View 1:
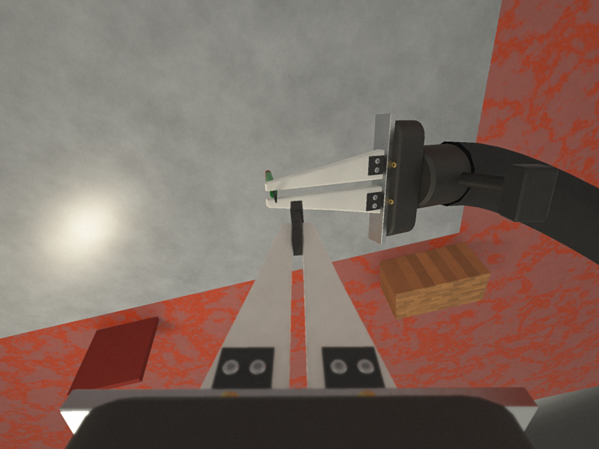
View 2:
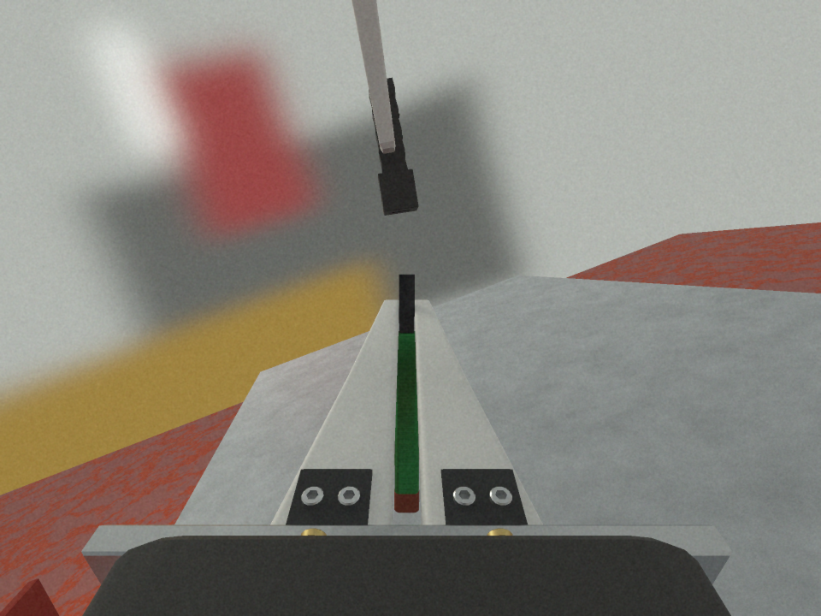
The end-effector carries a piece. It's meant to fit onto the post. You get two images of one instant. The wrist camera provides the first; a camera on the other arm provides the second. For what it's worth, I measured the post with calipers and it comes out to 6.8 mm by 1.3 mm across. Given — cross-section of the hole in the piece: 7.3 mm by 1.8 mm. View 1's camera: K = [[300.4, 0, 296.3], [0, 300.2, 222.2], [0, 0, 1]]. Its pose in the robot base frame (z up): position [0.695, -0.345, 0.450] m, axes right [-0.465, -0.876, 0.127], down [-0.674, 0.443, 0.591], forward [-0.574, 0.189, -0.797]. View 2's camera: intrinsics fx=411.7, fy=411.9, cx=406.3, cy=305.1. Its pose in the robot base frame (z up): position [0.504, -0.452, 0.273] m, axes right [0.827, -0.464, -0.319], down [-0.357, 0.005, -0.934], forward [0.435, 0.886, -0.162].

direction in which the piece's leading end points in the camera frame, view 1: [0.00, -0.46, 0.89]

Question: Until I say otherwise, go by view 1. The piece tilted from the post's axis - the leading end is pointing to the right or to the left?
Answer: right
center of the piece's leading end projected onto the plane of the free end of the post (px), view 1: (292, 200)
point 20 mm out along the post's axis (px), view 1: (278, 205)
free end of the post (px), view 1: (276, 198)

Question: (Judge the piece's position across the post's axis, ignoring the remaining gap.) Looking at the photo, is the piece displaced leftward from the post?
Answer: No

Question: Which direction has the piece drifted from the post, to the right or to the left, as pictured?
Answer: It has drifted to the right.

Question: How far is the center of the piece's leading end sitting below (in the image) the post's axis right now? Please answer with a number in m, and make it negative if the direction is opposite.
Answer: 0.002

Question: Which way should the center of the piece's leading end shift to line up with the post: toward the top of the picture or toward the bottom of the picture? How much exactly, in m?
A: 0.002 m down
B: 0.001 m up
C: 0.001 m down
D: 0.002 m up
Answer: D
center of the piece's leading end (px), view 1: (297, 209)
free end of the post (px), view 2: (406, 274)
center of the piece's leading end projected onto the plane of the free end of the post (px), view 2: (401, 277)

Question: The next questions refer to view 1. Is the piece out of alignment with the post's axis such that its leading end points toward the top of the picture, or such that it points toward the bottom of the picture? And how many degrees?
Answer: up, 9 degrees

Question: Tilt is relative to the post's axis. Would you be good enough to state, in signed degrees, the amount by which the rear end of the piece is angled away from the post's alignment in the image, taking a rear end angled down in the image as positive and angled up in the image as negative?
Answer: +9°
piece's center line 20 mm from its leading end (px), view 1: (297, 223)

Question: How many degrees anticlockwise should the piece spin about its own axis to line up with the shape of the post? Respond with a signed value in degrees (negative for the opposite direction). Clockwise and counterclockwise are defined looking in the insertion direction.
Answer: -5
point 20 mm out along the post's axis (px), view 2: (406, 226)
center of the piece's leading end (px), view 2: (401, 211)

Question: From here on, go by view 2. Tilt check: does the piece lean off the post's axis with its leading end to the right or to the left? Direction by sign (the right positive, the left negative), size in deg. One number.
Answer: 9
